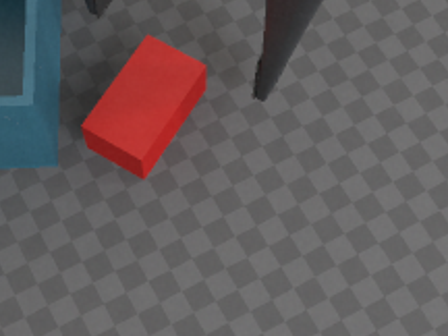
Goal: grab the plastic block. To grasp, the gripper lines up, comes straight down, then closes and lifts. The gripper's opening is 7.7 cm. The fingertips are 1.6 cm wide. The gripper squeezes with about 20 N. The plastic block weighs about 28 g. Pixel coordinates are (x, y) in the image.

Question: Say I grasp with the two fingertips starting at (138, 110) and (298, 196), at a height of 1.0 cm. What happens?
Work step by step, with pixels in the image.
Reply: Way in: a finger hits the plastic block at (126, 113).
Answer: A finger hits the plastic block on the way in.
